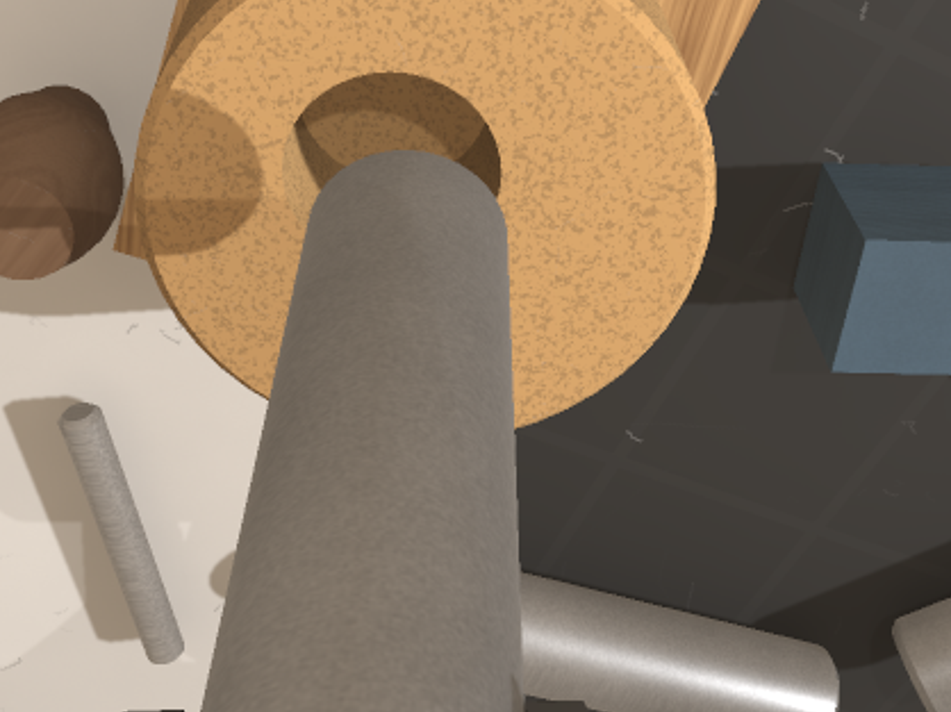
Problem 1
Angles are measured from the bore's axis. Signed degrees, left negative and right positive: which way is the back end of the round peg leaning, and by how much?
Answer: -2°
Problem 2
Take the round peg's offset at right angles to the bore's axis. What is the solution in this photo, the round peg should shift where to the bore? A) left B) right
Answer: A
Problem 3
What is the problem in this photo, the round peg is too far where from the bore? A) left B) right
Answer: B
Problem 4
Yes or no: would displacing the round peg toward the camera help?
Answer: No
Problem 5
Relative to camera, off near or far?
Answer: Near
